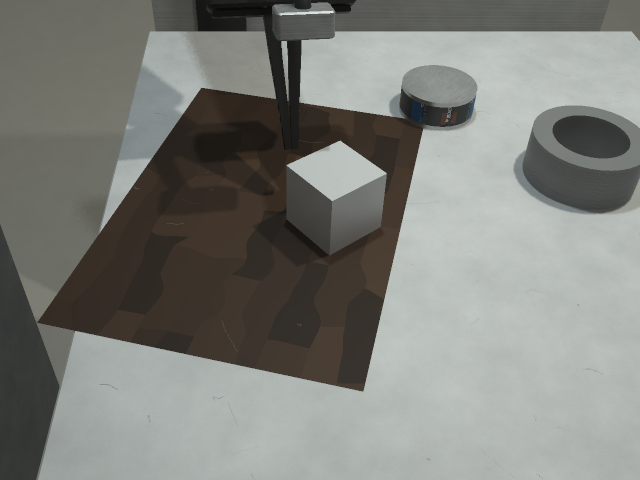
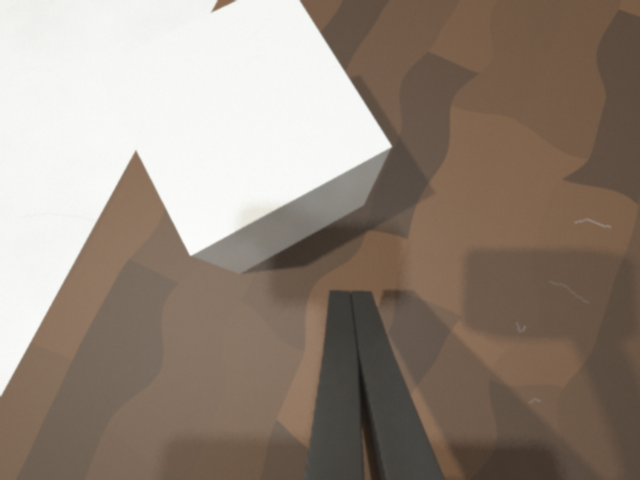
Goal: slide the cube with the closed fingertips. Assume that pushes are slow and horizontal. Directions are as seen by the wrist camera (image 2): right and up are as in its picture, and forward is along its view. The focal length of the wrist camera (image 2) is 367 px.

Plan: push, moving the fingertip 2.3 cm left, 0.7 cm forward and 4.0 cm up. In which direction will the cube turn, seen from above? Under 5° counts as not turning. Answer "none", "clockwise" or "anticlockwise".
none

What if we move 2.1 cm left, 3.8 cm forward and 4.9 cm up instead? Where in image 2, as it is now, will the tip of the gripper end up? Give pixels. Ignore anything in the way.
(289, 171)

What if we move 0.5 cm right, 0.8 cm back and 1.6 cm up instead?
(368, 255)
